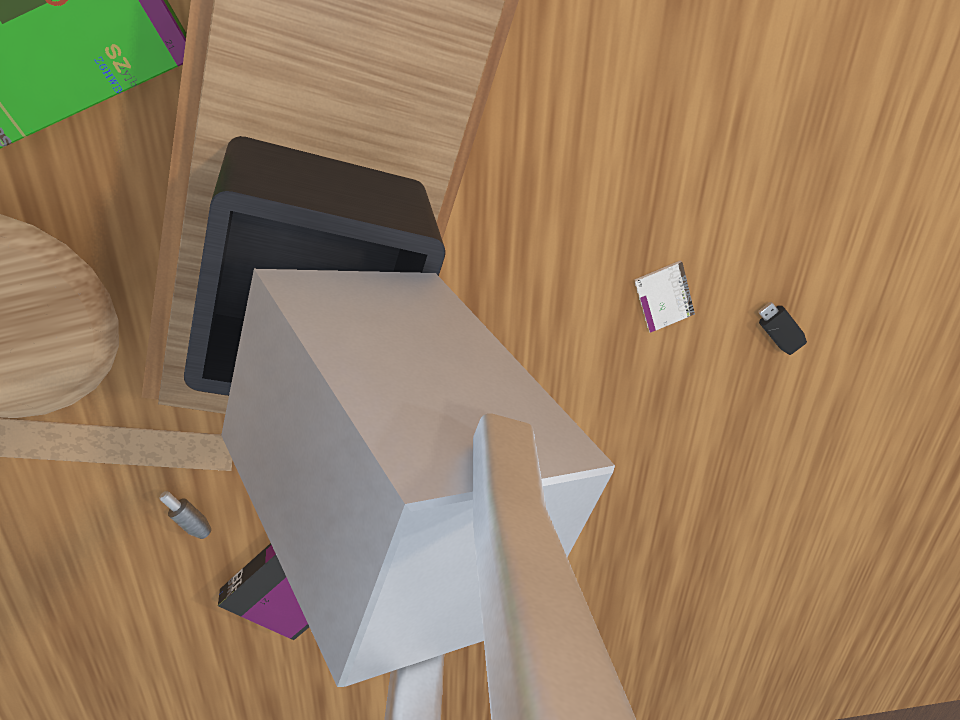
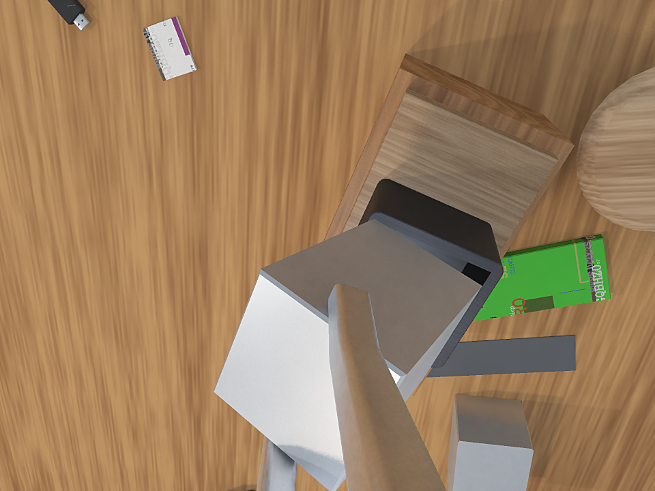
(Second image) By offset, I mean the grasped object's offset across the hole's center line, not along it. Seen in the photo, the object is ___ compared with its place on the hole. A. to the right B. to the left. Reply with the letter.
B
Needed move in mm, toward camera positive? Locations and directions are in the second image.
-4 mm
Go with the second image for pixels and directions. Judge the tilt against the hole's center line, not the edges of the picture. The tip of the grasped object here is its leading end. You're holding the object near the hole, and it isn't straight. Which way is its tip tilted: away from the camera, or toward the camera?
away
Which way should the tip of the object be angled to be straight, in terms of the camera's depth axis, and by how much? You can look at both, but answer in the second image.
Toward the camera, 9.2°
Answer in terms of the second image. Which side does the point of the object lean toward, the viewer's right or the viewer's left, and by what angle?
The viewer's right, 20.1°
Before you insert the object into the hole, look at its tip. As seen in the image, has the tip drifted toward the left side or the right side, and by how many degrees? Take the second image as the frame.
The right side, 20.1 degrees
